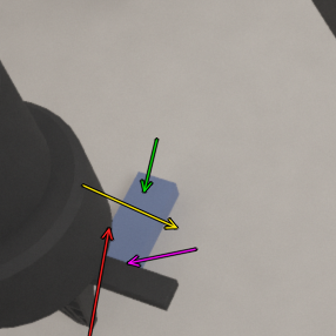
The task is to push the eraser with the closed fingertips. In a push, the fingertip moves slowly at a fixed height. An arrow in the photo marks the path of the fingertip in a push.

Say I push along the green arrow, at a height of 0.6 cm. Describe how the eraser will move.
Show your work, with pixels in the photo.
The push goes from (156, 139) to (144, 191).
In the photo, it goes mostly down.
The center of mass is at (136, 225).
The push's line passes through the center of mass.
Pushing down, through the center of mass, slides it with almost no turn.
Answer: It slides along with almost no turn.
